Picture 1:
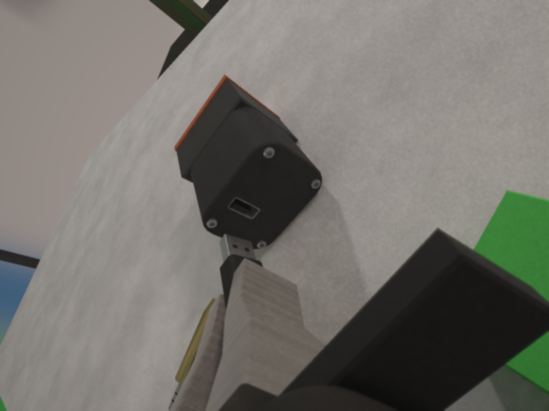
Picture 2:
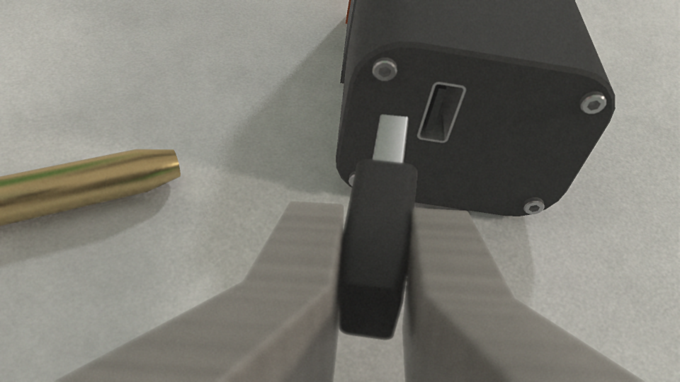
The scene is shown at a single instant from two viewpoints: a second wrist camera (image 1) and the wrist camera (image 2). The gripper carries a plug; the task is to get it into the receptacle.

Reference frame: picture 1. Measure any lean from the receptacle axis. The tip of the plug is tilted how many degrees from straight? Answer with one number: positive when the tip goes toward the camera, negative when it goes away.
+2°
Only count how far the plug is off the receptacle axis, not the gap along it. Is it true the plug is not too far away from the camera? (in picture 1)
No
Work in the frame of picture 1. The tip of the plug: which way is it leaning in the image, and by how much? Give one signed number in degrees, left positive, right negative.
-5°
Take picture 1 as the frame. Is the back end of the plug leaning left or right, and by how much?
Left, 5°
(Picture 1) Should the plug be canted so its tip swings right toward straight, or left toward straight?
Left
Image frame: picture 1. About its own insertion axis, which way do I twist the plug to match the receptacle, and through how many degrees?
Clockwise, through 8 degrees.
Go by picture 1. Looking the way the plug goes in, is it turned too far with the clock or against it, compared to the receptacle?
Against it
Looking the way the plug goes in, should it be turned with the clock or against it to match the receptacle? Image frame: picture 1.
With it
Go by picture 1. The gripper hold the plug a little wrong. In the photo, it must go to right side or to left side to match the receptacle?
Right side
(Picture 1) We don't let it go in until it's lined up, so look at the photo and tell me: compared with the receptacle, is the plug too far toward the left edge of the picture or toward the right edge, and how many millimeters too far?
Toward the left edge, 7.8 mm
